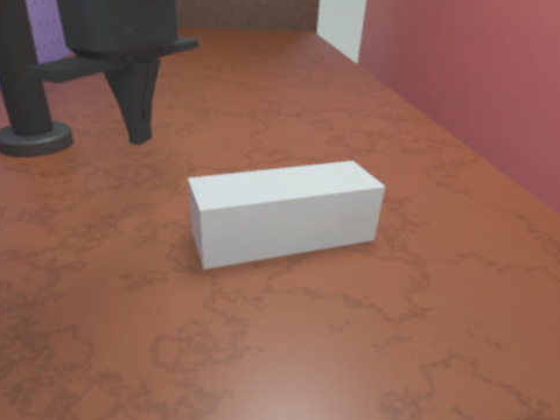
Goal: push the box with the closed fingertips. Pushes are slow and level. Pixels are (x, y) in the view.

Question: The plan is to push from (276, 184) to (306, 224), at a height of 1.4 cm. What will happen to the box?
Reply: It slides, and turns clockwise by about 30° (seen from above).
